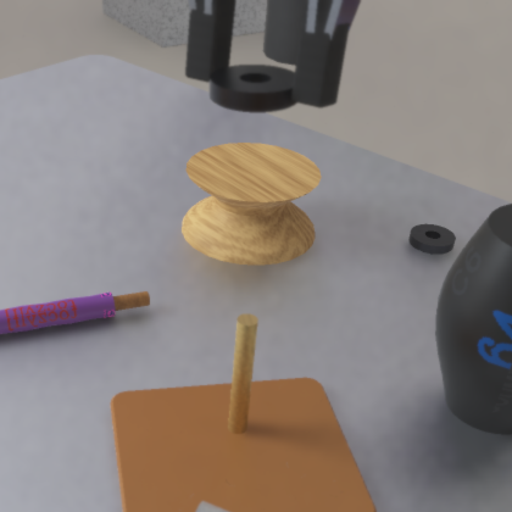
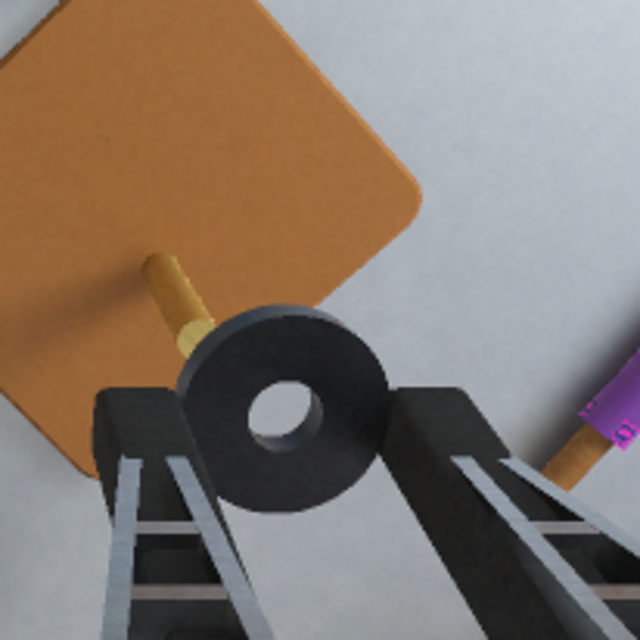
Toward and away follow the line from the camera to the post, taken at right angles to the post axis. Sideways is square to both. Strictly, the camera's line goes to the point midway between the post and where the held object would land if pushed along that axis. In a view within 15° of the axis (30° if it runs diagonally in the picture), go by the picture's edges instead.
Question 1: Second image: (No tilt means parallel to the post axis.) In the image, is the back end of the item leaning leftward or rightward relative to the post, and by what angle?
Rightward, 2°
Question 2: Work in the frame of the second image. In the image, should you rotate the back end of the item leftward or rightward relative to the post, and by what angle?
Leftward, 2°
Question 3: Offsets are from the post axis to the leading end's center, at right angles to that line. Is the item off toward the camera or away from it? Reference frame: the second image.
toward
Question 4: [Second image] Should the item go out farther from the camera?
Yes
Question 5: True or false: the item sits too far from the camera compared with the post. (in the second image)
False
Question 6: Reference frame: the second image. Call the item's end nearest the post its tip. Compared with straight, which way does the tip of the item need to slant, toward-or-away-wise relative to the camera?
Away from the camera
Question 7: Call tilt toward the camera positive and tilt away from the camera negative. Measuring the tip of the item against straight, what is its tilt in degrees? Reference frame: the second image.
+2°
